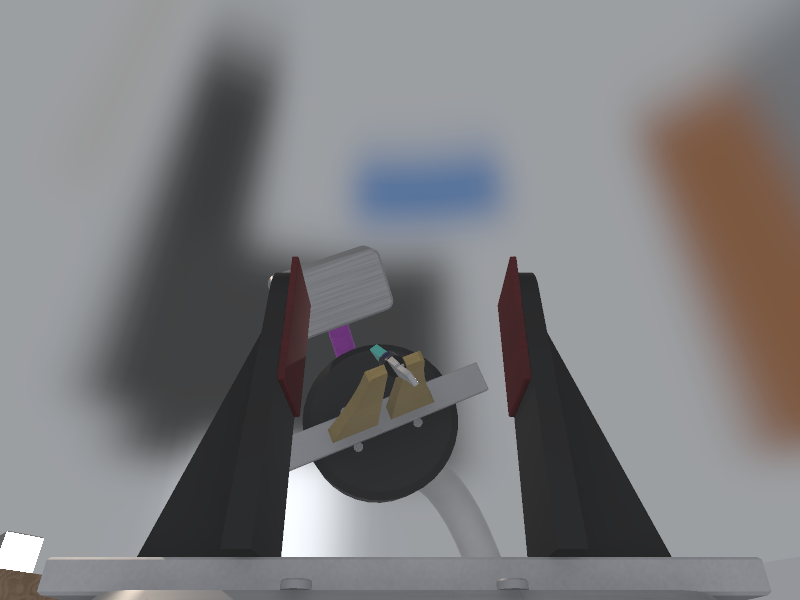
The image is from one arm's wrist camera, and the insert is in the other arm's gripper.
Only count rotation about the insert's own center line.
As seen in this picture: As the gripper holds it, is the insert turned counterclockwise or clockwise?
counterclockwise
